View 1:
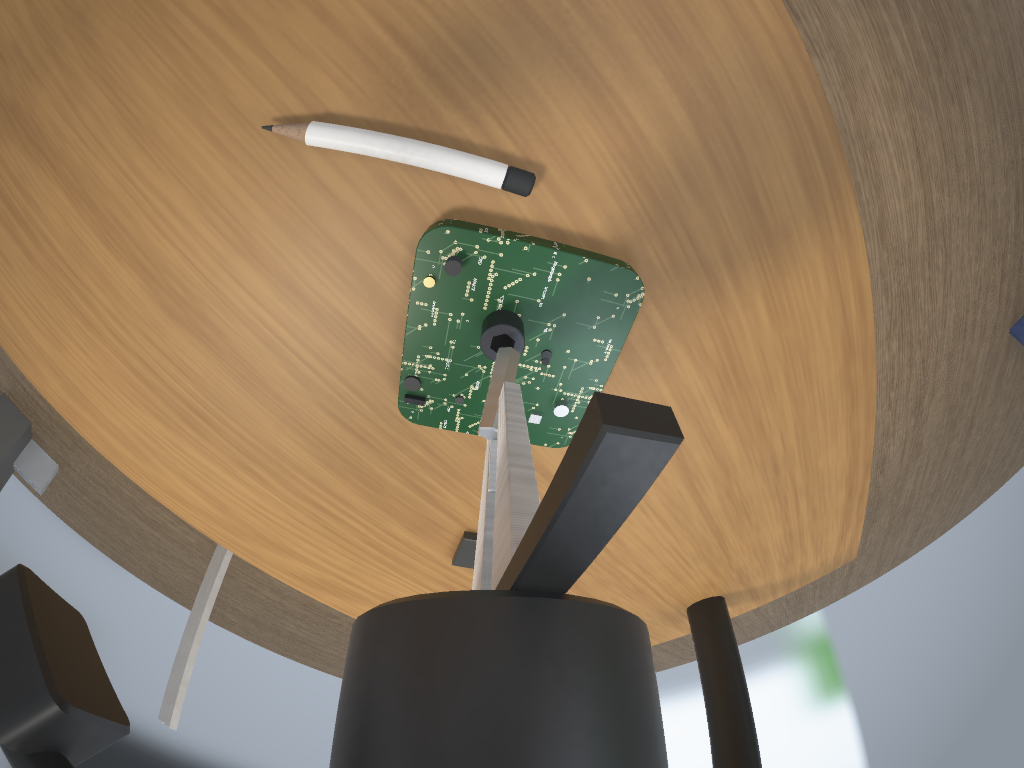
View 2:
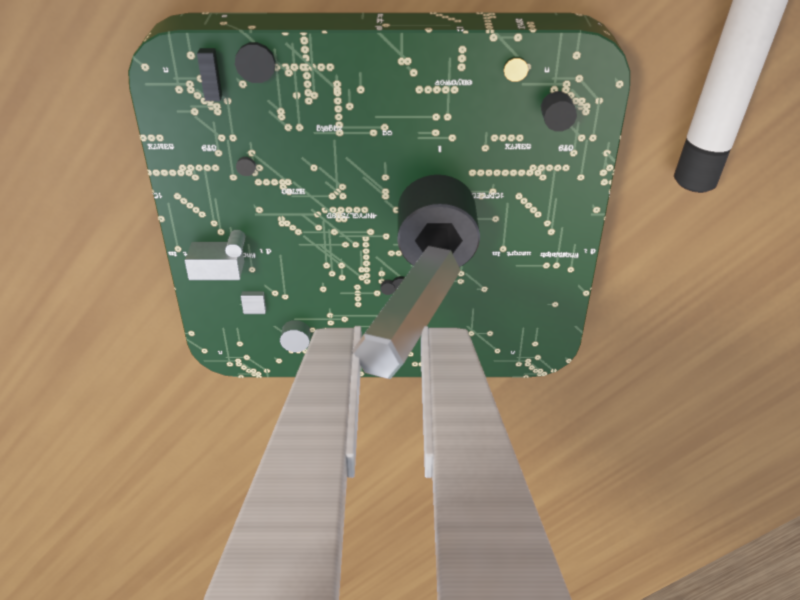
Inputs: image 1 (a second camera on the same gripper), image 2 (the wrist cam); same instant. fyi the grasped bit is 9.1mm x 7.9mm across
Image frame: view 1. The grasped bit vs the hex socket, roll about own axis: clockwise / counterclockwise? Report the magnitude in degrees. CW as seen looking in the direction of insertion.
0 degrees

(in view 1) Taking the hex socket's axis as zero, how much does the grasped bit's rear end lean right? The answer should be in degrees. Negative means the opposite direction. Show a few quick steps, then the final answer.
Tip at (508, 353)
30 mm back along its center line: (491, 427)
If it were straight, that would be at (509, 408)
The difference has a component of 17.6 px left
At about 3.27 px/mm, that's 17.6 / 3.27 = 5.4 mm
Its rear end leans asin(5.4 / 30) = 10° that way, so its tip points right
=> -10

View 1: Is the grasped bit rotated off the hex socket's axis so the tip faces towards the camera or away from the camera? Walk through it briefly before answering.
Tip at (508, 353)
30 mm back along its center line: (491, 427)
If it were straight, that would be at (509, 408)
The difference has a component of 23.3 px away from the camera
At about 2.43 px/mm, that's 23.3 / 2.43 = 9.6 mm
Its rear end leans asin(9.6 / 30) = 19° that way, so its tip points towards the camera
=> towards

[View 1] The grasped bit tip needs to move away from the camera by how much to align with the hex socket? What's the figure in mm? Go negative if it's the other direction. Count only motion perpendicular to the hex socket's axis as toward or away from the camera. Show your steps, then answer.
View 1: tip at (508, 353), hex socket at (502, 344)
View 2: tip at (439, 264), hex socket at (438, 240)
Let g be the gap along the axis, d the offset away from view 1's camera, and s the offset to the right in view 1
s ≈ 2.2 mm
In view 1 it looks 3.1 mm out along the axis: 0.53 g + 0.85 d - 0.01 s = 3.1
In view 2 it looks -0.2 mm across the axis (right is positive): -0.99 d + 0.15 s = -0.2
Solving: g = 5.0 mm, d = 0.5 mm
=> -0.5
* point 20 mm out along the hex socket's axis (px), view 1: (502, 377)
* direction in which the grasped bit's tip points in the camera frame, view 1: [0.18, -0.83, 0.53]
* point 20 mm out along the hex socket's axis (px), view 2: (443, 303)
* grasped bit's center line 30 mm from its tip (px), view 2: (382, 349)
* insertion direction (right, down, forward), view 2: [0.00, -0.62, 0.78]
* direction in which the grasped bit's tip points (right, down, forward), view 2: [0.35, -0.50, 0.79]
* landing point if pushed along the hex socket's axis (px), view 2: (438, 250)
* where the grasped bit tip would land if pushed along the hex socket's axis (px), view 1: (508, 345)
